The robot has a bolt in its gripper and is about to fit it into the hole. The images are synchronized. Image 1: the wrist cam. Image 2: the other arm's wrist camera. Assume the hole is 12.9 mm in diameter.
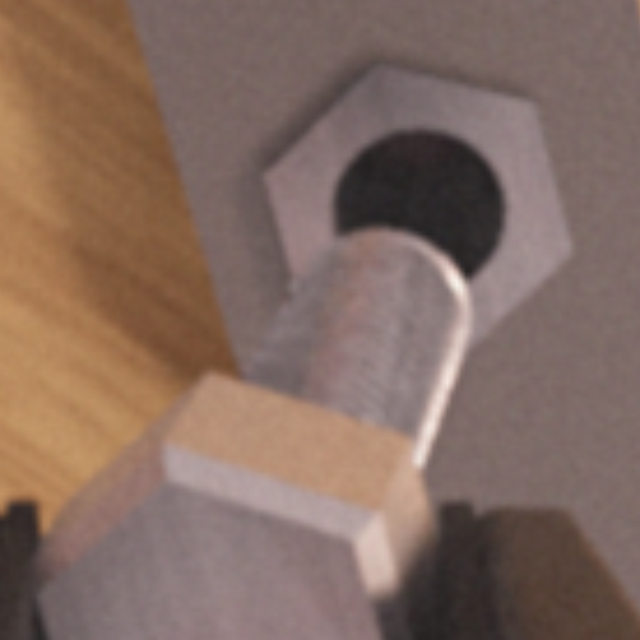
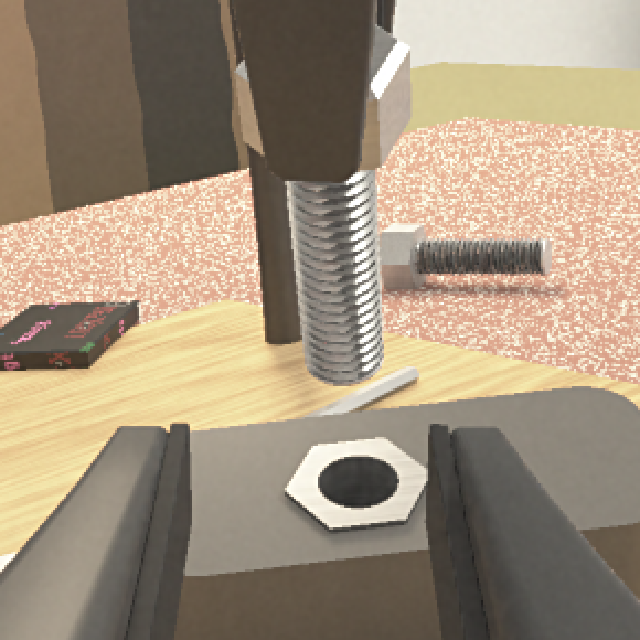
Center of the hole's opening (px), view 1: (418, 214)
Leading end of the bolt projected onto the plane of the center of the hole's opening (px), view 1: (379, 199)
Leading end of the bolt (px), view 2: (344, 359)
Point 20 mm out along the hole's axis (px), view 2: (355, 380)
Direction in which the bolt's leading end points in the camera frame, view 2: [0.08, 0.65, 0.76]
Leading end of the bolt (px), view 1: (381, 313)
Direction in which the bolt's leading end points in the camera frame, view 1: [0.21, -0.41, 0.89]
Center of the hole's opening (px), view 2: (358, 481)
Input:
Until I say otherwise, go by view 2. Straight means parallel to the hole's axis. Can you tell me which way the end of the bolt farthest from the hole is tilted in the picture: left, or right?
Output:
Left
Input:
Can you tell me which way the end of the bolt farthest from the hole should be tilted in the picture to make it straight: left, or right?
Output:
Right
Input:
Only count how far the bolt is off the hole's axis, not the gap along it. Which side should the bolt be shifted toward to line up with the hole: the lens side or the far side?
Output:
the far side
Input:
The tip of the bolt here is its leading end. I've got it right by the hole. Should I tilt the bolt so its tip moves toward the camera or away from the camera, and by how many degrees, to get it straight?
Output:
Tip toward the camera, 9°
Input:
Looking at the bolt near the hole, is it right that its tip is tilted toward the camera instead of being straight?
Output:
No
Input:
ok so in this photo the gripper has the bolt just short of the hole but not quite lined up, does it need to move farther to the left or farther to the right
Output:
farther to the right
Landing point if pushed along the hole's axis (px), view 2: (349, 492)
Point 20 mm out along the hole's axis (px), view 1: (423, 301)
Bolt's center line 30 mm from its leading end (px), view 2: (332, 199)
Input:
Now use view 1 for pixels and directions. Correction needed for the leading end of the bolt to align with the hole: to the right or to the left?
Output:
Right
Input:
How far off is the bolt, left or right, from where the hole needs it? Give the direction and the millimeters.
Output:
2.8 mm left
